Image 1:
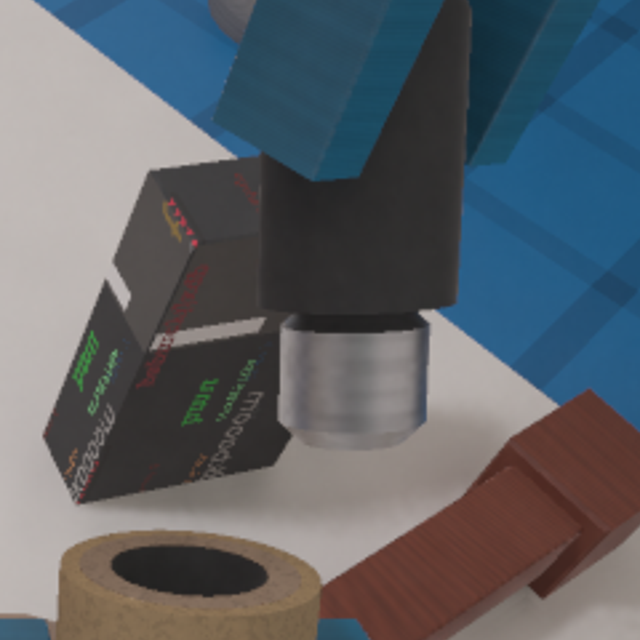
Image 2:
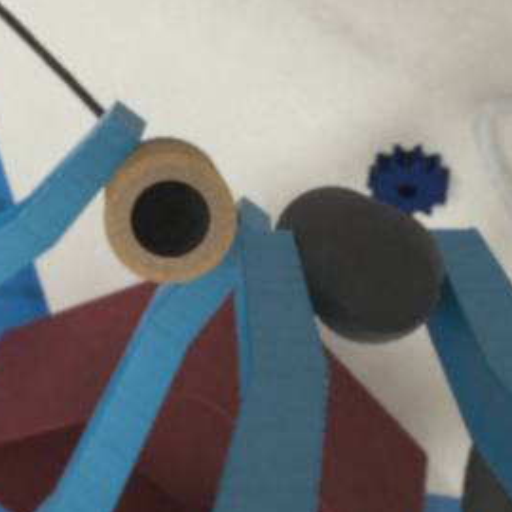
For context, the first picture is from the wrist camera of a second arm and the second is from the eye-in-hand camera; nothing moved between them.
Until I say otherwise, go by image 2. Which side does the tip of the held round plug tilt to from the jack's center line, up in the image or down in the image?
down
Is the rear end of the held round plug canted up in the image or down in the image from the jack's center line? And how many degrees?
5° up
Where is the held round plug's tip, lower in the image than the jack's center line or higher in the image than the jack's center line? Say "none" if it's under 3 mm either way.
none
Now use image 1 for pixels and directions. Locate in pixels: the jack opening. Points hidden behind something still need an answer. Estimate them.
(188, 569)
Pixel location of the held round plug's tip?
(350, 440)
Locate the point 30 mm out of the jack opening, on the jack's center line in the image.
(214, 250)
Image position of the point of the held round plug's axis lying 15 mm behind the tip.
(355, 293)
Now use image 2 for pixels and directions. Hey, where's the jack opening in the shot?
(170, 219)
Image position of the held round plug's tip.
(313, 231)
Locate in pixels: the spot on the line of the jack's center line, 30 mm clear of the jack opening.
(182, 261)
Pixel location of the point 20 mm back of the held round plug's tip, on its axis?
(339, 250)
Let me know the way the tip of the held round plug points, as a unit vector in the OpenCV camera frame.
[0.01, -0.09, 1.00]
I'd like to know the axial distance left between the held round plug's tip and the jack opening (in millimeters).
8.8
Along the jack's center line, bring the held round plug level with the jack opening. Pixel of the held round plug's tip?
(304, 220)
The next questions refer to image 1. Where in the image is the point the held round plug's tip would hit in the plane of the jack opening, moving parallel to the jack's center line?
(341, 522)
